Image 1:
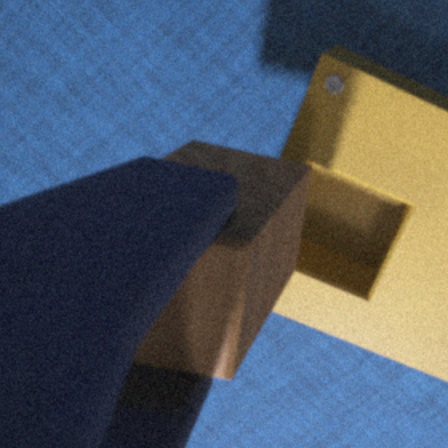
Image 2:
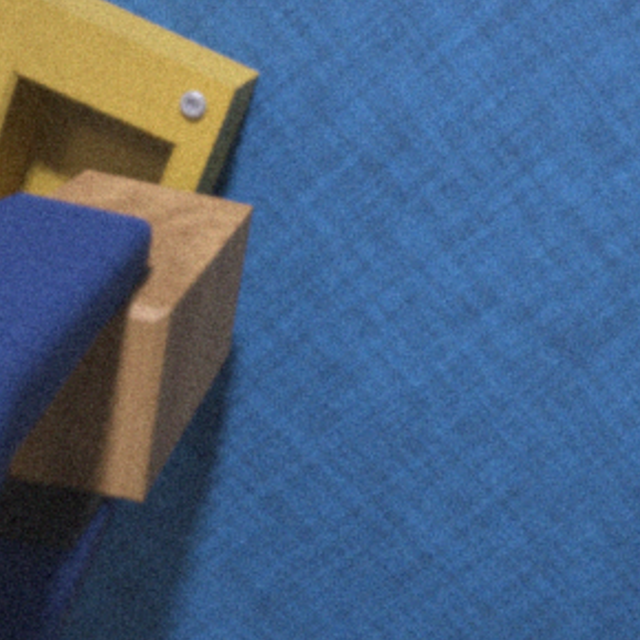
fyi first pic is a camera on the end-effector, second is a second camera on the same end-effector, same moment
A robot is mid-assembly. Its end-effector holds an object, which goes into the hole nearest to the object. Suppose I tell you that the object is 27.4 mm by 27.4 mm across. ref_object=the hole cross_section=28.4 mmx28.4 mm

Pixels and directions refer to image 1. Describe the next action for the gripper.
Twist the object 12 deg clockwise, as seen from its rear end. Move the object 18.7 mm to the right and 11.0 mm toward the bottom of the picture. Then guide it straight in.
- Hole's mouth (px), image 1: [337, 231]
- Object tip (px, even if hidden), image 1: [247, 205]
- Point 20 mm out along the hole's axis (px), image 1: [321, 263]
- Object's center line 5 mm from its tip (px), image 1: [240, 213]
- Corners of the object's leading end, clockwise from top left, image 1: [199, 144], [307, 167], [291, 263], [188, 242]
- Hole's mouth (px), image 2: [69, 184]
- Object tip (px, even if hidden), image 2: [163, 261]
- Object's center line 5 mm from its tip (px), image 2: [153, 271]
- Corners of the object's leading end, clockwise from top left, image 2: [97, 176], [247, 209], [225, 341], [82, 312]
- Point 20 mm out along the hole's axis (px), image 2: [17, 216]
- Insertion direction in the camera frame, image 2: [-0.03, -0.31, 0.95]
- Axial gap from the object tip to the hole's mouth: 10.7 mm
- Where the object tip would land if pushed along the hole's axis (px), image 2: [181, 242]
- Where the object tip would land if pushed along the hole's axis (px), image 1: [260, 191]

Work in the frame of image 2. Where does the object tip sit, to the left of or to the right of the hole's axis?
Right

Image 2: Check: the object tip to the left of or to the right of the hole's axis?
Right
